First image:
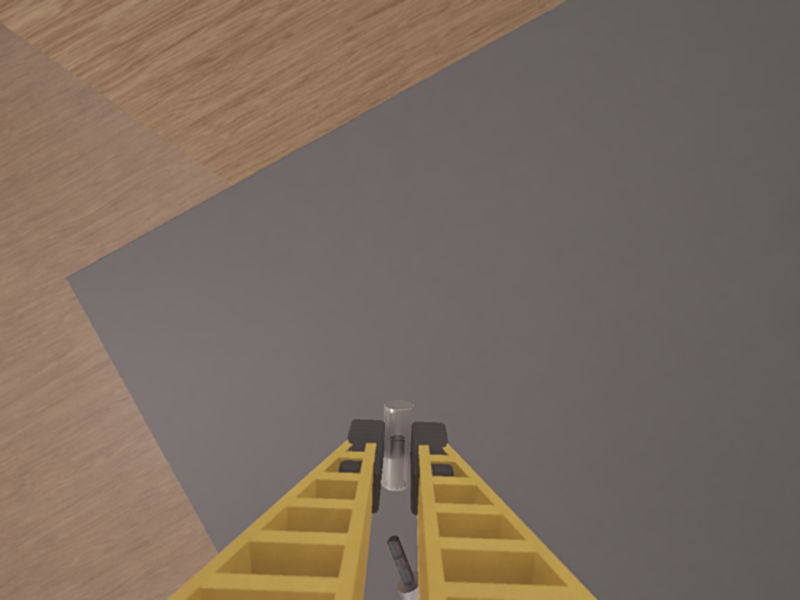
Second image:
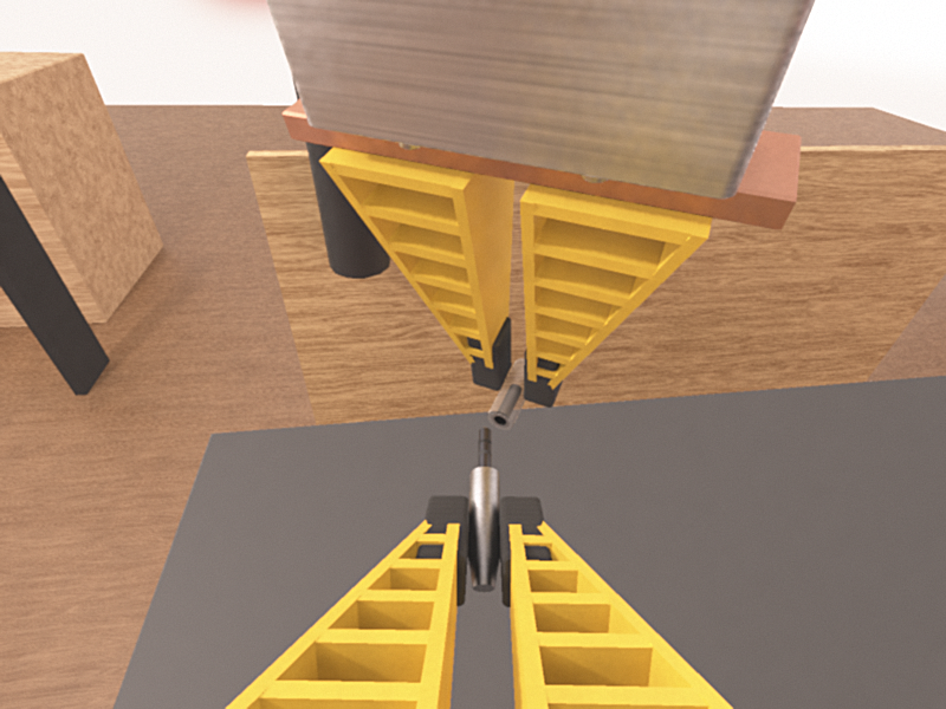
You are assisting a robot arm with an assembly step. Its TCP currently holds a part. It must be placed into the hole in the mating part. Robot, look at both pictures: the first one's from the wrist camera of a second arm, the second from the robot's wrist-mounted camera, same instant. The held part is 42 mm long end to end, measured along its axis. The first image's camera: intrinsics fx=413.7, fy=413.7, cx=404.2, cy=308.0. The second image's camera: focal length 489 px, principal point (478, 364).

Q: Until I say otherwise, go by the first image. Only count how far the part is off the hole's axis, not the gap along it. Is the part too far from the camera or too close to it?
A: Too close to the camera, by 9.0 mm.
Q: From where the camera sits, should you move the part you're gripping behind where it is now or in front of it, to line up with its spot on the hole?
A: Behind
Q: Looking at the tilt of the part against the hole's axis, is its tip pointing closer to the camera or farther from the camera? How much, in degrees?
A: 1° closer
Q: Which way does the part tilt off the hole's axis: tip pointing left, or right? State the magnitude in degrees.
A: 22° left
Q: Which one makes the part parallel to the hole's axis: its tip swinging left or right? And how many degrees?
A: 22° right
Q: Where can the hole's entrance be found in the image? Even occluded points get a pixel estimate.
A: (396, 483)
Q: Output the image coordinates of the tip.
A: (392, 538)
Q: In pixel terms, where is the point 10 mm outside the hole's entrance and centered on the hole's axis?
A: (394, 515)
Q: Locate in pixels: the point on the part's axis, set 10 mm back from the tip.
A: (404, 569)
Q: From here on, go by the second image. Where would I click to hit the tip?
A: (485, 429)
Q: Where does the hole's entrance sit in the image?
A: (500, 420)
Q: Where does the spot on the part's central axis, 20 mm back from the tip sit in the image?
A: (484, 495)
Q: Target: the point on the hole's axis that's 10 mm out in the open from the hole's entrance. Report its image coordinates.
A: (487, 445)
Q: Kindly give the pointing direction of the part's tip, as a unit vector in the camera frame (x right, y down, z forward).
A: [0.02, -0.73, 0.69]
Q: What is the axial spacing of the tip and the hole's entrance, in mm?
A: 11.2
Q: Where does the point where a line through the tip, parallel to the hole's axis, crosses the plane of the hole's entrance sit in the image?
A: (499, 401)
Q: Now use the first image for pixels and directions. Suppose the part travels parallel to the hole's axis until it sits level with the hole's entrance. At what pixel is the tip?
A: (393, 500)
